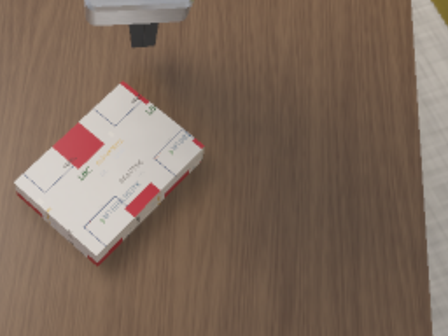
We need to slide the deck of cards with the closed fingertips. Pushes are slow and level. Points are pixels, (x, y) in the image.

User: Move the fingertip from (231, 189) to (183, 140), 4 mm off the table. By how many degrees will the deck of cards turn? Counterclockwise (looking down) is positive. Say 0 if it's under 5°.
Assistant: 20
